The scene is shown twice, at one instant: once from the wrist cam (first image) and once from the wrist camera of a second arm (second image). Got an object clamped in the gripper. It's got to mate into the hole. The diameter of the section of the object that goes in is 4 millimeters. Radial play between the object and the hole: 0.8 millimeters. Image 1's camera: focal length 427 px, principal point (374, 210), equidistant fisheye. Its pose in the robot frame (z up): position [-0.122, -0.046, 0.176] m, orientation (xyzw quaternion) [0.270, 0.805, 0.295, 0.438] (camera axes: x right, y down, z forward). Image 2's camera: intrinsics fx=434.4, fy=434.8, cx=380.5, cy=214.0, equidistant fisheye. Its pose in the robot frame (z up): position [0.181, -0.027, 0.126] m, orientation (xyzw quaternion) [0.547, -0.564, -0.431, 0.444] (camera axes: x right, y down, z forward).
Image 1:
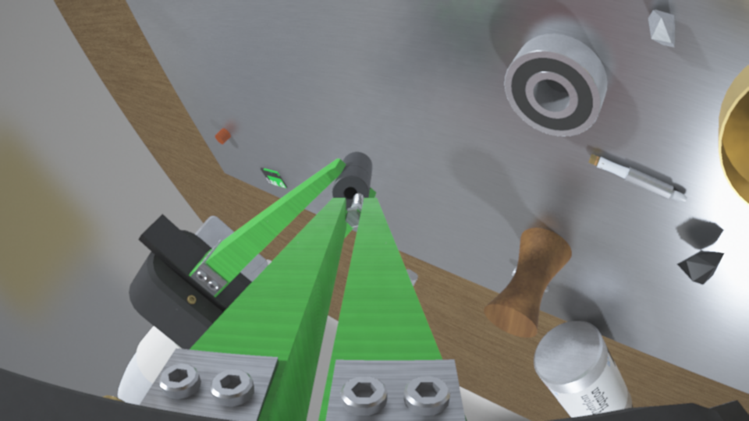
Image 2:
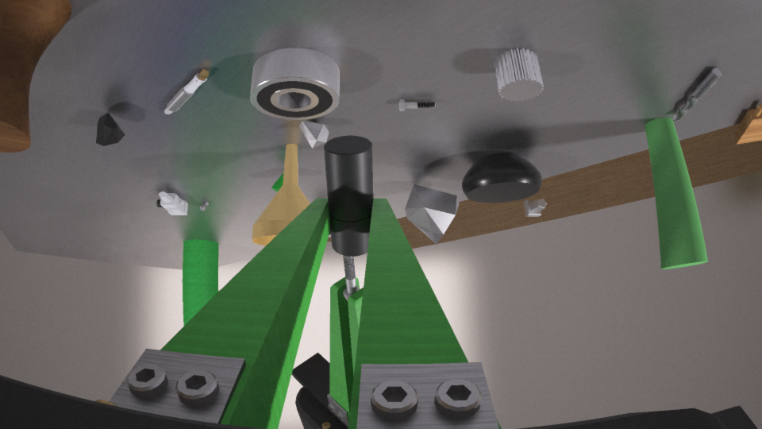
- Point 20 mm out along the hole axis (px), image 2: (355, 286)
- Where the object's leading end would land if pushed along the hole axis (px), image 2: (347, 239)
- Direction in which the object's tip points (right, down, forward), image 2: [-0.04, -0.83, -0.56]
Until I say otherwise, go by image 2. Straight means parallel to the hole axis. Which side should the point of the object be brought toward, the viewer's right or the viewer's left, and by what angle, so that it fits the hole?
The viewer's right, 2°
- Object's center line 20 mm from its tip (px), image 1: (355, 216)
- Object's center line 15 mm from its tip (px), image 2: (351, 284)
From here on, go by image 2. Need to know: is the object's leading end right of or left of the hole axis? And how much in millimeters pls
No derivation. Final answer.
Left, 2.0 mm
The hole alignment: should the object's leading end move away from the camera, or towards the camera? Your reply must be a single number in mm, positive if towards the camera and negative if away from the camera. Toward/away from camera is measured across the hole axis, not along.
+3.4
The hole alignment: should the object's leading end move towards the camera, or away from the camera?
Towards
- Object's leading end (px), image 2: (348, 254)
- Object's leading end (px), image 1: (358, 198)
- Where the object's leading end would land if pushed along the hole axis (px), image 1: (360, 192)
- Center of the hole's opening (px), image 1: (350, 193)
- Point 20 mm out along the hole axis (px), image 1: (345, 212)
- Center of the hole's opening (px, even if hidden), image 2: (353, 244)
